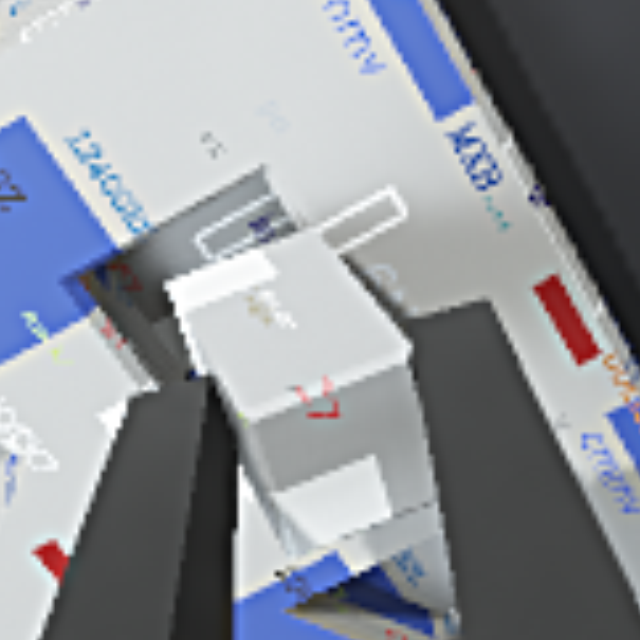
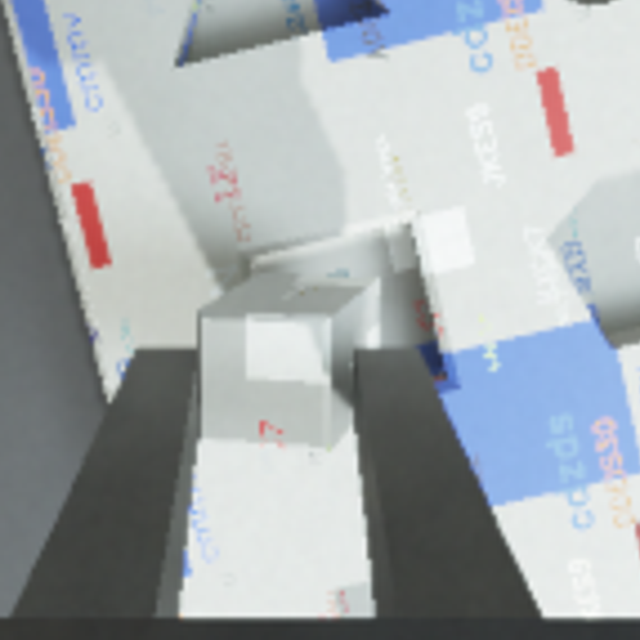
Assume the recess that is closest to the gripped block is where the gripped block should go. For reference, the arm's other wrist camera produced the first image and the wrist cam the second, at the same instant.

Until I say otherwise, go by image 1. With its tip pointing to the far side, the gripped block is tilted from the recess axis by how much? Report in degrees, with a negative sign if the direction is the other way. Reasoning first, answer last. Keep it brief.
Tip at x=260, y=318
20 mm back along its center line: x=322, y=413
If it were straight, that would be at x=277, y=439
The difference has a component of 17.3 px to the near side
At about 10.32 px/mm, that's 17.3 / 10.32 = 1.7 mm
Its rear end leans asin(1.7 / 20) = 5° that way, so its tip points to the far side
Final answer: 5
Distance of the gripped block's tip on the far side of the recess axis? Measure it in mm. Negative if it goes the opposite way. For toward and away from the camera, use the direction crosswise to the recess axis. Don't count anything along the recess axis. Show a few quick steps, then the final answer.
Tip at x=260, y=318, recess at x=224, y=312
Gap along the axis ≈ 4.6 mm
Pushed straight in, it lands at x=256, y=294
Its miss has a component of 14.2 px to the near side
Scale that way ≈ 9.33 px/mm
Offset = 14.2 / 9.33 = 1.5 mm
Final answer: -1.5
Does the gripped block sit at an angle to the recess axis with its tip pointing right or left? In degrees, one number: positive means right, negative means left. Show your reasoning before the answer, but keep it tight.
Tip at x=260, y=318
20 mm back along its center line: x=322, y=413
If it were straight, that would be at x=277, y=439
The difference has a component of 47.9 px right
At about 12.35 px/mm, that's 47.9 / 12.35 = 3.9 mm
Its rear end leans asin(3.9 / 20) = 11° that way, so its tip points left
Final answer: -11
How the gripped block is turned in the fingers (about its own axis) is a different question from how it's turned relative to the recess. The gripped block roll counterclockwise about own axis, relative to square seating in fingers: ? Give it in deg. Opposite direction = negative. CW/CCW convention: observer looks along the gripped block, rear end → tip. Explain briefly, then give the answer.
Across its tip, its midline runs from x=195, y=343 to x=324, y=294
Square in the fingers, that would run from x=195, y=344 to x=323, y=293
So it's rolled about 1° clockwise
Final answer: -1
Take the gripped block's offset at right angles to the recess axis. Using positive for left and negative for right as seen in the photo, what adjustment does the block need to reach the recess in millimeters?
+3.2 mm
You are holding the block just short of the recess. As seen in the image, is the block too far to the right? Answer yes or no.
Yes
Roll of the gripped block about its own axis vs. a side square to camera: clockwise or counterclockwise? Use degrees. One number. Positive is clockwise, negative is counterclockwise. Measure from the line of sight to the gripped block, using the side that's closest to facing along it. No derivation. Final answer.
14
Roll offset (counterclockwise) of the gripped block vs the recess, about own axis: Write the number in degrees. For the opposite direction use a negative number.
-15
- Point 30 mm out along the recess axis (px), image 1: x=244, y=498
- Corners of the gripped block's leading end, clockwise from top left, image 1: x=174, y=283, x=305, y=233, x=341, y=352, x=215, y=401
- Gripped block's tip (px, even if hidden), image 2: x=320, y=333
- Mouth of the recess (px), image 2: x=349, y=320
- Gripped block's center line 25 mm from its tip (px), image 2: x=268, y=376
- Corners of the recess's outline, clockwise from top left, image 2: x=248, y=259, x=411, y=220, x=448, y=381, x=288, y=419
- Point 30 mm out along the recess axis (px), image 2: x=352, y=358
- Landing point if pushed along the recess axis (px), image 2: x=320, y=328
